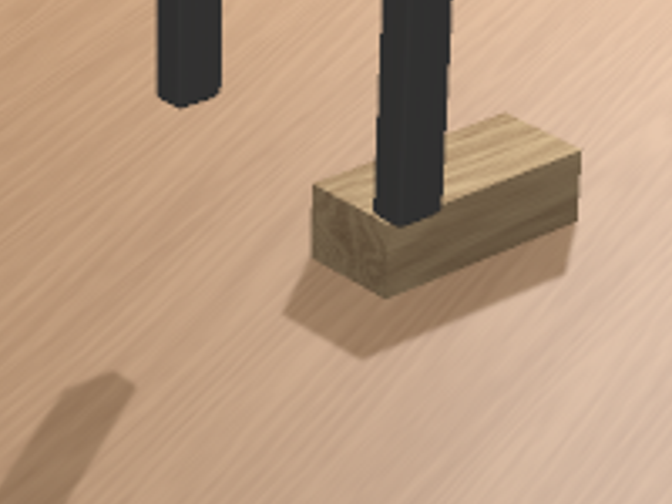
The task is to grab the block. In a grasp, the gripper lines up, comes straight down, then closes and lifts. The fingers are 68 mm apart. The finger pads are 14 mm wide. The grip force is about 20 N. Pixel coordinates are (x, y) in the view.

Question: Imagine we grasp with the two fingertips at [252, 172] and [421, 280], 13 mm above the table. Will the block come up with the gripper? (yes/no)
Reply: yes
